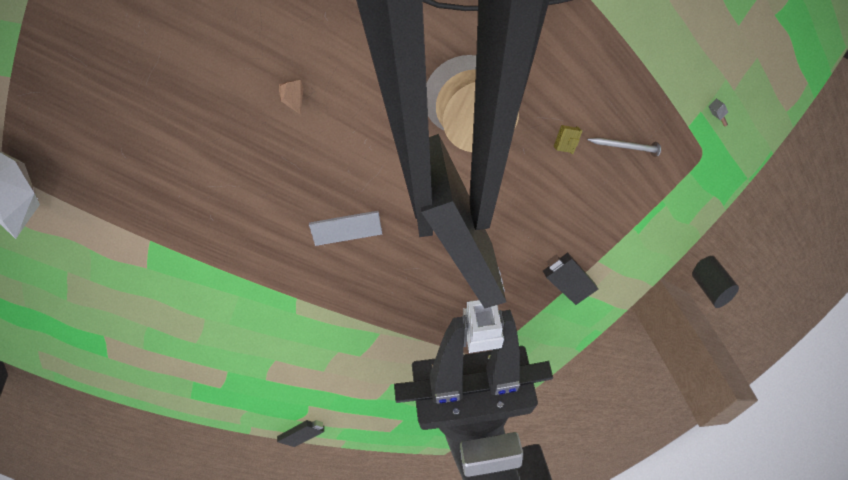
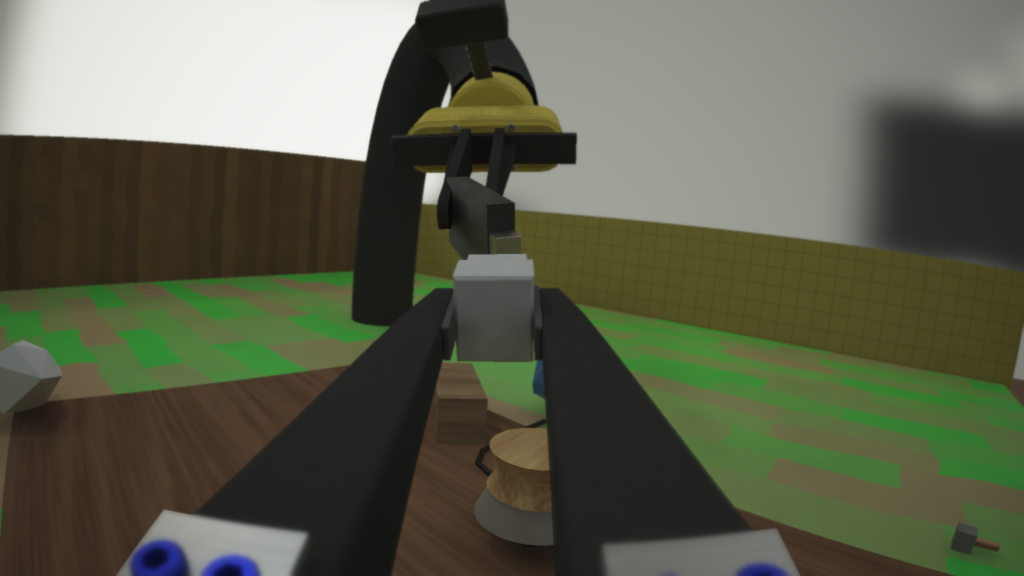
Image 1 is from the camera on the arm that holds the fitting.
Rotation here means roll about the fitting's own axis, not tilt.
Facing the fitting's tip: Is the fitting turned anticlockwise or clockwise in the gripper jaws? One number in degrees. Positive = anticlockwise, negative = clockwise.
0
